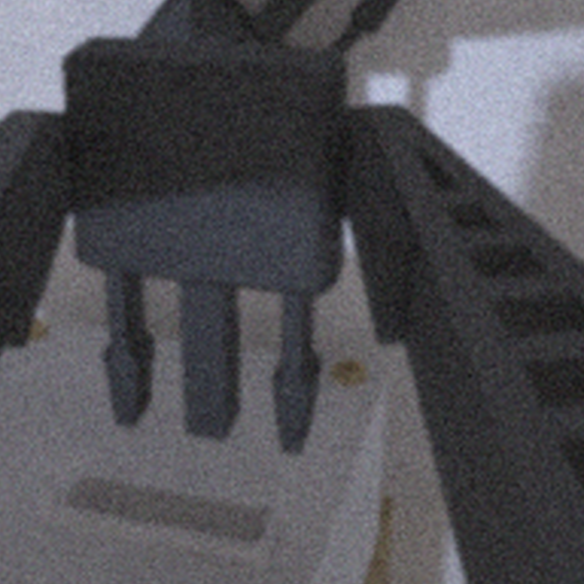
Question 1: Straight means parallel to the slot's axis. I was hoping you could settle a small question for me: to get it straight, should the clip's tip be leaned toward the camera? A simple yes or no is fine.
Yes
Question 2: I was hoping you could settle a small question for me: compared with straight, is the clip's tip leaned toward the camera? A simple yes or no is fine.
No
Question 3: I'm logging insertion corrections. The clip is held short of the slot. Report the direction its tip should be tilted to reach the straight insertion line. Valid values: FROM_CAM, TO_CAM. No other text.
TO_CAM
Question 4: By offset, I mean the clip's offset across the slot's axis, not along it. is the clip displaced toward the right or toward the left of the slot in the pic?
toward the right
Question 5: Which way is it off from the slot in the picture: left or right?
Right
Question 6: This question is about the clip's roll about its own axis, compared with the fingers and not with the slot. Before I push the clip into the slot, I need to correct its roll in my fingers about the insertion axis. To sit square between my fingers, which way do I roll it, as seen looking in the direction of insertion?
Counterclockwise
